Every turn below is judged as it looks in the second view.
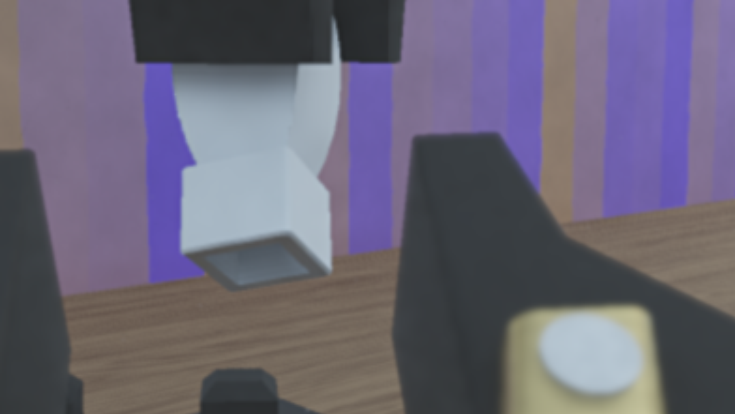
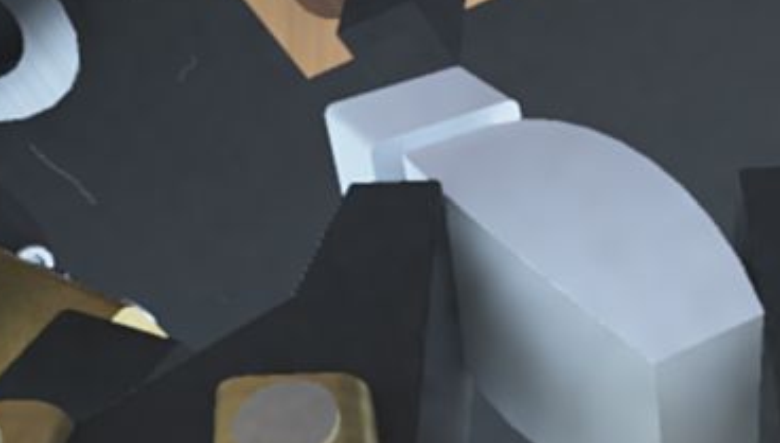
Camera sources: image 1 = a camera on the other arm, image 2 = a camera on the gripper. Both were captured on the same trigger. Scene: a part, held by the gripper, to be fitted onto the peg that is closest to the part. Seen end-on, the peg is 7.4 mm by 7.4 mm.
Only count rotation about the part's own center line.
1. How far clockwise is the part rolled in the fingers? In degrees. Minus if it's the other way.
-4
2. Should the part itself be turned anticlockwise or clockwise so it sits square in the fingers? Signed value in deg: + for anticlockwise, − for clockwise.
-4
